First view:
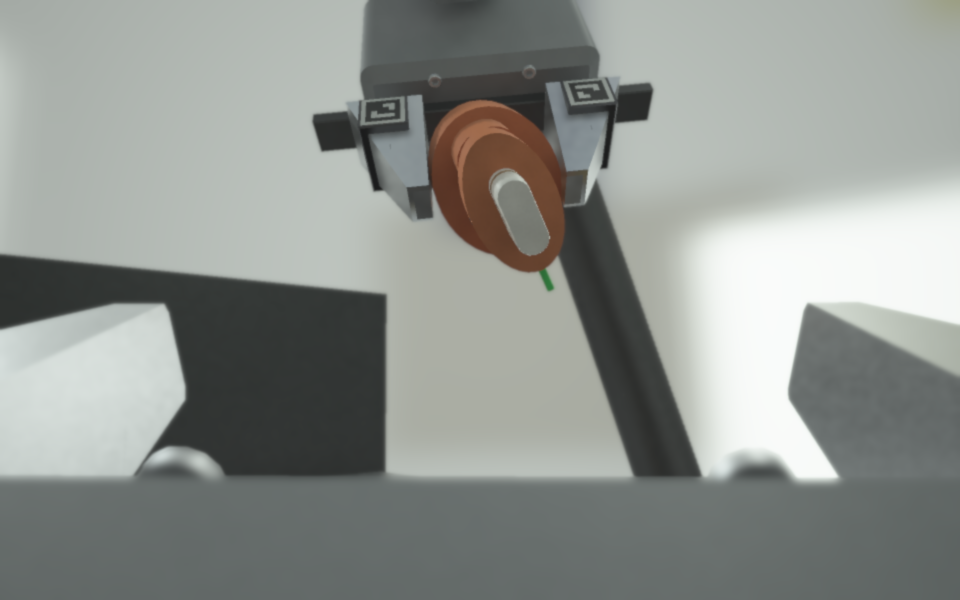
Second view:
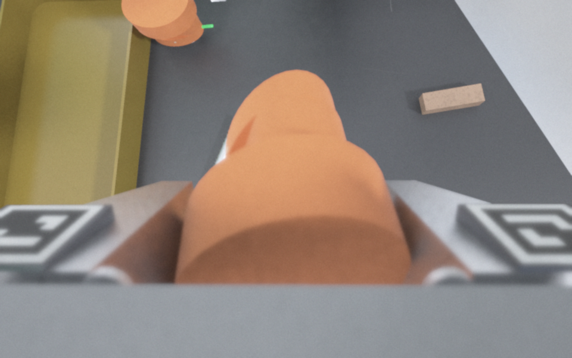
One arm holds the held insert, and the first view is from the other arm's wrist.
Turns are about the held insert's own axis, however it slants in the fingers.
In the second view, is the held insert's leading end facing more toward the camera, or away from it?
Away
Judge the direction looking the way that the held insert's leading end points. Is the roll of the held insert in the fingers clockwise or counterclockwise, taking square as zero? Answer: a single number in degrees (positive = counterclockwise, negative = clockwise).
-19.7
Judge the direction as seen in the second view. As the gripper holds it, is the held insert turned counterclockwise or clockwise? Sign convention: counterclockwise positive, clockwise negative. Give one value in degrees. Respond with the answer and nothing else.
-19.7
